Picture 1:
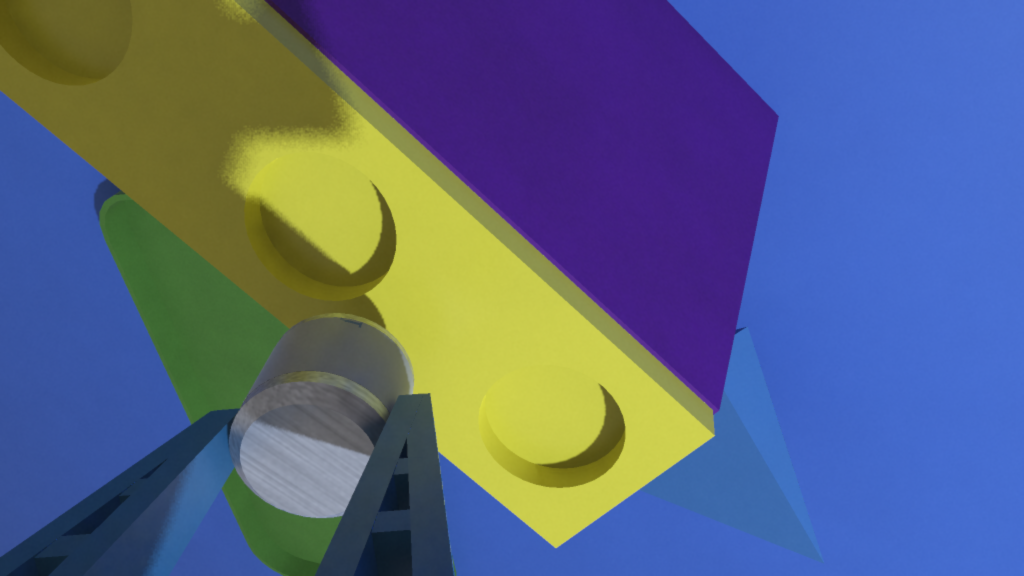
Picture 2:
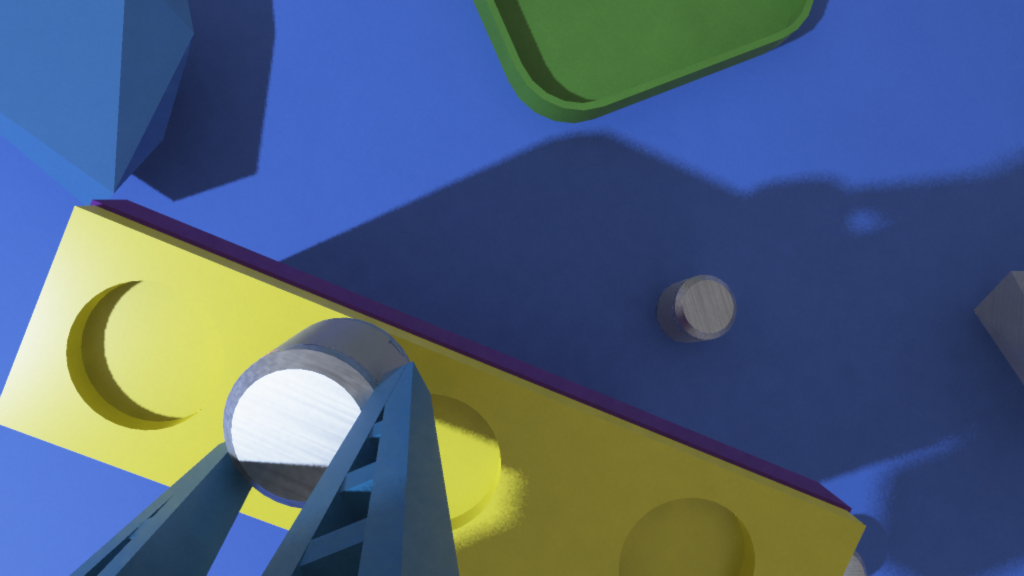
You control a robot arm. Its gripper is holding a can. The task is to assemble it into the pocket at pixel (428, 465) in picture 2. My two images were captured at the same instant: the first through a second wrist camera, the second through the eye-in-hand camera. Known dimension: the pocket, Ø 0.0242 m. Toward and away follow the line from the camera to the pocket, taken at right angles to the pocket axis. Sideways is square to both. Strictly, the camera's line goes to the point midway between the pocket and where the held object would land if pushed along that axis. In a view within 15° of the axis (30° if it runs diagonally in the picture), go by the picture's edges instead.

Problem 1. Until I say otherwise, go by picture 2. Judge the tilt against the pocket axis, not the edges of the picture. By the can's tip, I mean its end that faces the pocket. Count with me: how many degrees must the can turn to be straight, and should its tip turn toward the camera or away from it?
6 degrees, away from the camera.

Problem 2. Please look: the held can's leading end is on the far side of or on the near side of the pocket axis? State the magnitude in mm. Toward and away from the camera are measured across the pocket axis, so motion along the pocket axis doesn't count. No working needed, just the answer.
12.3 mm to the near side

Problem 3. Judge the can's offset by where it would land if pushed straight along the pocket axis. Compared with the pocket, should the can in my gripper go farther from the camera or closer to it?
It should go farther from the camera.

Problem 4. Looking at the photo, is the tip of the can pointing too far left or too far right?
It's pointing too far right.

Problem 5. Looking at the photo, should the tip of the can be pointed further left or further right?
It should be pointed further left.

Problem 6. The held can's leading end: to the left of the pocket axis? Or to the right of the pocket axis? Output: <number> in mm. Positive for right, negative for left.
-15.5
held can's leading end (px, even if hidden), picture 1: (345, 369)
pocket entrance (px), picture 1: (319, 229)
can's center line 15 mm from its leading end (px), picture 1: (323, 427)
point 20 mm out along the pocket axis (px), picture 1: (259, 286)
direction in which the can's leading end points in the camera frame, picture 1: [0.00, -0.42, 0.91]
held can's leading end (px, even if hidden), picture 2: (350, 383)
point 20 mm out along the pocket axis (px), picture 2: (423, 510)
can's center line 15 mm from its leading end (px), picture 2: (318, 416)
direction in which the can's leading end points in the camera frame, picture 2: [0.07, -0.18, 0.98]
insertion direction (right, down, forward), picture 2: [-0.09, -0.11, 0.99]
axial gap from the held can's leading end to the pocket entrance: 8.9 mm
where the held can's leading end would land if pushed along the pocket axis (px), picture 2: (357, 371)
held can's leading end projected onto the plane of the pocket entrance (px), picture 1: (365, 341)

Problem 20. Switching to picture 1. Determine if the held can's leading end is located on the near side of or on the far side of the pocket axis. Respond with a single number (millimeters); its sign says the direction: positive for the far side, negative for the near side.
10.9
